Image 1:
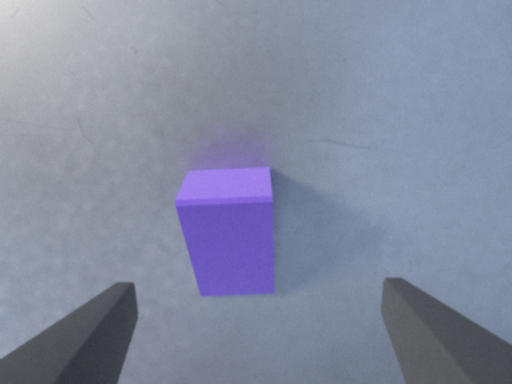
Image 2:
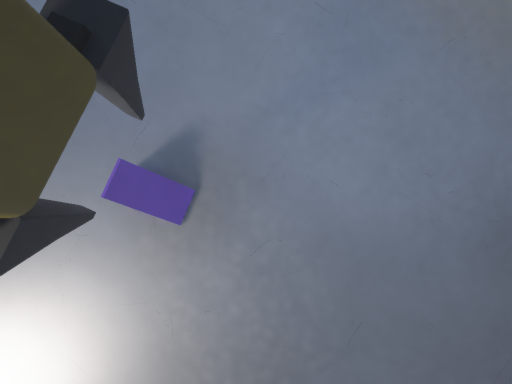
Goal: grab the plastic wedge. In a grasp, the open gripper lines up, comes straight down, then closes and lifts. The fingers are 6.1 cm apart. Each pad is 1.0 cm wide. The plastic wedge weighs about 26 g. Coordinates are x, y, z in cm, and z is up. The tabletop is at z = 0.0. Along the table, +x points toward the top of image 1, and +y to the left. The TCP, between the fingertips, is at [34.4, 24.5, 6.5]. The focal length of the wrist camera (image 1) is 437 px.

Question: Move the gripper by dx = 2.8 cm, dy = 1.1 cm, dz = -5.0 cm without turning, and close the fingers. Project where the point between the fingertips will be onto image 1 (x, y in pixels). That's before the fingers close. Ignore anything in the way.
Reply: [224, 141]

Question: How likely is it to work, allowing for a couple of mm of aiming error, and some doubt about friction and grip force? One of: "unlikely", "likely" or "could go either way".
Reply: unlikely

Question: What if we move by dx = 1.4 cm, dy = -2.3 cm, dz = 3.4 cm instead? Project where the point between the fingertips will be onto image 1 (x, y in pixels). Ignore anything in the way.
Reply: [402, 340]

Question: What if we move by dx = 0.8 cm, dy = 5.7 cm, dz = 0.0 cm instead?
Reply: [22, 268]

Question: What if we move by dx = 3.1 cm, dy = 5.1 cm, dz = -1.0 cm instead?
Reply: [51, 164]
